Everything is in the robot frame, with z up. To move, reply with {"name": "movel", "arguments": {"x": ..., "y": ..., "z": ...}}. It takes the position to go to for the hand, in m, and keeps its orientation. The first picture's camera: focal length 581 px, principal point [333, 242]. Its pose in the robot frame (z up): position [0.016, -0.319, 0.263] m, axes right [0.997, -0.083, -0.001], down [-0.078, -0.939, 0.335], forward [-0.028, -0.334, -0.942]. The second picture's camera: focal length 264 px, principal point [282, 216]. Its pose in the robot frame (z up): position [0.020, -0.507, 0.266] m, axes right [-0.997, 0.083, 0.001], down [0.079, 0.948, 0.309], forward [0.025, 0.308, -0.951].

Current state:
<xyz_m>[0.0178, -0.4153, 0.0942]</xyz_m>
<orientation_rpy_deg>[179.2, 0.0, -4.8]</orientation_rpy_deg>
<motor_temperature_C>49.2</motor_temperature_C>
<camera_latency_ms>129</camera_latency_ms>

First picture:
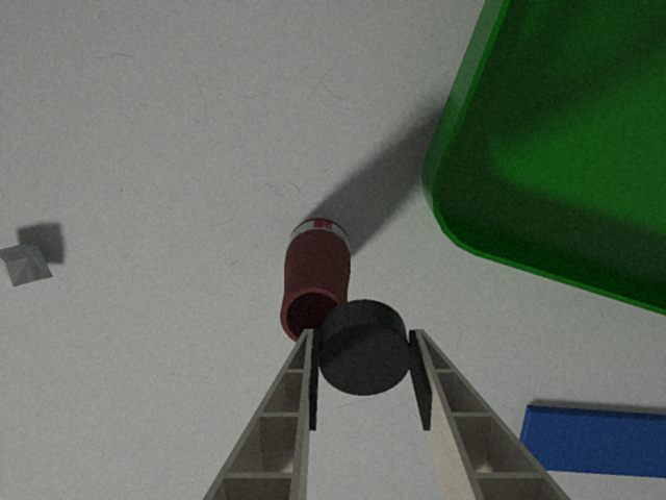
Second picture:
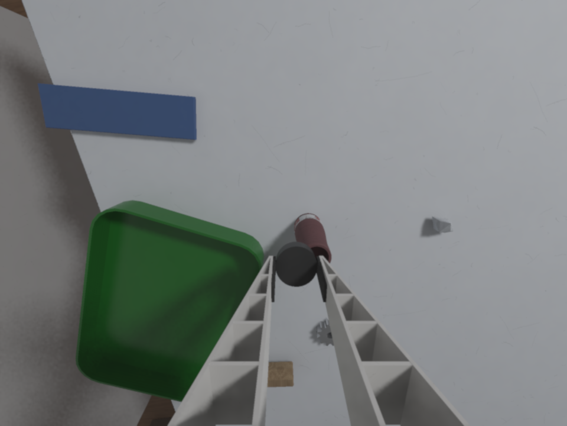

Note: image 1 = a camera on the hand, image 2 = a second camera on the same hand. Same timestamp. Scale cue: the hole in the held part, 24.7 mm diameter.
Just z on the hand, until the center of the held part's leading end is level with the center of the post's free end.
{"name": "movel", "arguments": {"x": 0.0178, "y": -0.4153, "z": 0.0859}}
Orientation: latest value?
[179.2, 0.0, -4.8]
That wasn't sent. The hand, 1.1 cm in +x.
{"name": "movel", "arguments": {"x": 0.0288, "y": -0.4153, "z": 0.0942}}
